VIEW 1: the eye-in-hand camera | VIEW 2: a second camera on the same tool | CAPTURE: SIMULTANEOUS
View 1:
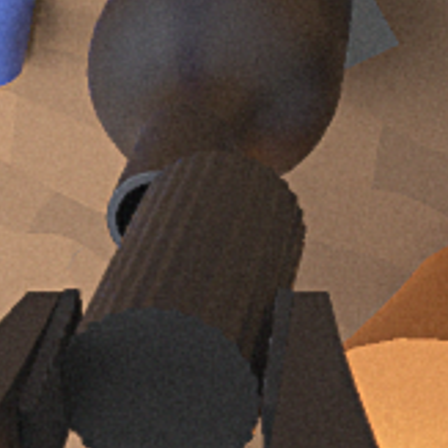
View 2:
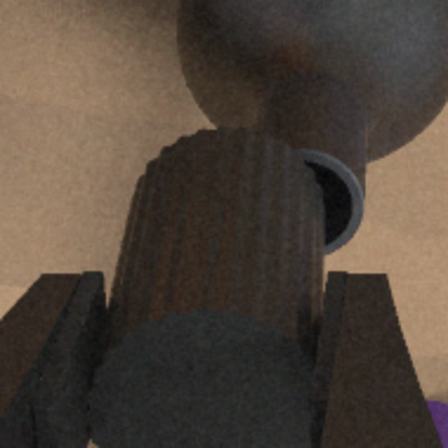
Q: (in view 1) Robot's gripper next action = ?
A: Swing the gripped component's back end 3° right, pivoting on its leading end. Move the gripped component 7 mm left and 2 mm away from the camera. Then slide it straight on.

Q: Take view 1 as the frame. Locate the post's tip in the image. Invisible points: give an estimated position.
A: (160, 221)

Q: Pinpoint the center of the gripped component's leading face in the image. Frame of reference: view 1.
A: (222, 225)

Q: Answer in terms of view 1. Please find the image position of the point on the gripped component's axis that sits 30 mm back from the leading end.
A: (160, 392)

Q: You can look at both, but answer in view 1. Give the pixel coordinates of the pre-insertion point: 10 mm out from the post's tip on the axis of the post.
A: (143, 269)

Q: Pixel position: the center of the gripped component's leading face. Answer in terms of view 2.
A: (228, 211)

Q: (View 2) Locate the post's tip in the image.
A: (301, 206)

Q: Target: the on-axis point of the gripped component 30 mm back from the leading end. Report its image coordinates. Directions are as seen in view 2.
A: (206, 405)

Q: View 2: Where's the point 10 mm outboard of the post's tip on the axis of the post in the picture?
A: (294, 261)

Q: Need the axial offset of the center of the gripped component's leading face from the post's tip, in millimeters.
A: 1 mm

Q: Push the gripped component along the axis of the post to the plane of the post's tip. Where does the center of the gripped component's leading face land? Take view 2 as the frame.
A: (228, 208)

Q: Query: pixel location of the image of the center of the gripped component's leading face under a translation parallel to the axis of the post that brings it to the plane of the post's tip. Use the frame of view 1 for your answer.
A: (223, 222)

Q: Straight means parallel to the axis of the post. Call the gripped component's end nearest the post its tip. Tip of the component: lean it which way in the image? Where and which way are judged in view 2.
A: Right

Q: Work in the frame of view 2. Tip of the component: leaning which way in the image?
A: Left
